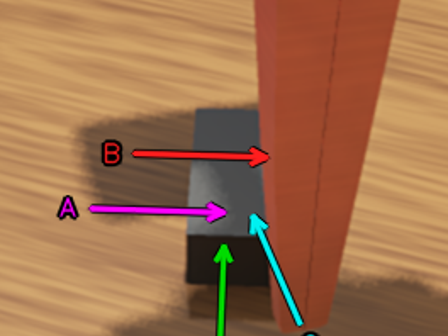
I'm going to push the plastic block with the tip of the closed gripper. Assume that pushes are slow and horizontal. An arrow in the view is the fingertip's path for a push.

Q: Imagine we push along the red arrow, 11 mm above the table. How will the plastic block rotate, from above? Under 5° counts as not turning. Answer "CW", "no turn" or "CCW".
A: CW
